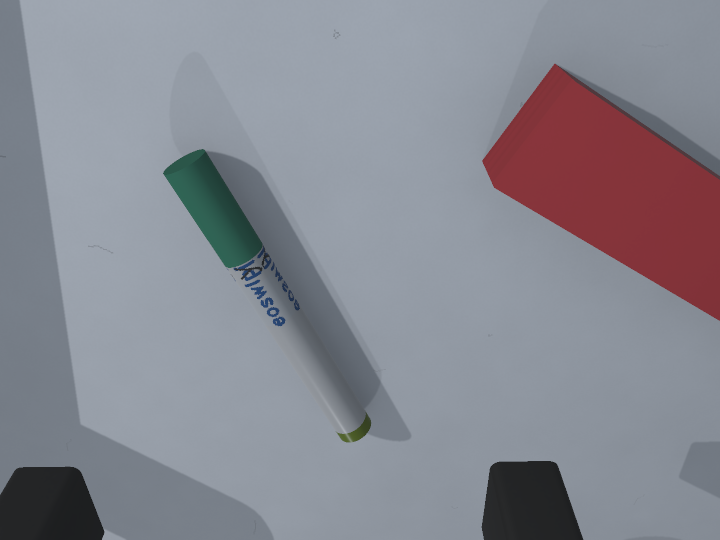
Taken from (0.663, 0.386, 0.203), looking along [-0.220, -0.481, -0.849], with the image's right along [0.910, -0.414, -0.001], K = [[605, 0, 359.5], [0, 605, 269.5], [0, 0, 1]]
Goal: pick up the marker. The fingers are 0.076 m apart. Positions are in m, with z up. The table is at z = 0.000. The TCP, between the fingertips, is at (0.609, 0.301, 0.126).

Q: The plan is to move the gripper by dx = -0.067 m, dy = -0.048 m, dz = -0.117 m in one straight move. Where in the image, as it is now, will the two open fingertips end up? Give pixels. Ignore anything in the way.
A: (140, 373) and (320, 371)

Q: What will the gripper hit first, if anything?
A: The marker

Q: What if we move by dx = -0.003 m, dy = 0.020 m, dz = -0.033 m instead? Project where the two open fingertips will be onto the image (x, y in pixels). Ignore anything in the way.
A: (83, 328) and (418, 323)

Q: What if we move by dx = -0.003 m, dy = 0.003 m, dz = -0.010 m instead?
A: (91, 456) and (457, 452)

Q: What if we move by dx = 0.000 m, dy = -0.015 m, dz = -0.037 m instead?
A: (184, 415) and (479, 411)

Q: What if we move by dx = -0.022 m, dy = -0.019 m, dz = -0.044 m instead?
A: (130, 428) and (403, 424)
